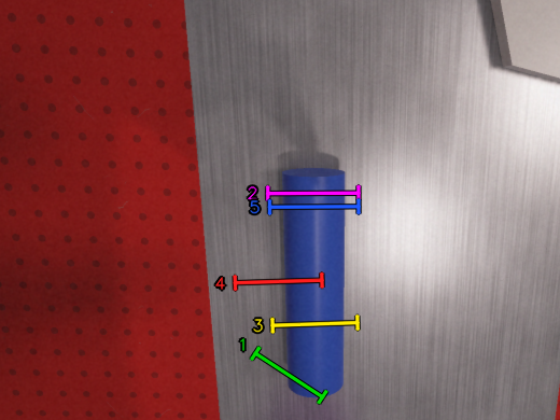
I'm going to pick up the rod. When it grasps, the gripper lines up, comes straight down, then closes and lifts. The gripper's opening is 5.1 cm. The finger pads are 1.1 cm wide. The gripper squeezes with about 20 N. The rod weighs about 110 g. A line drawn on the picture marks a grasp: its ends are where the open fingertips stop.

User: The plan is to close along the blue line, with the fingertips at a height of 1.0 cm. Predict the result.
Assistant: It's held firmly, and lifts cleanly.
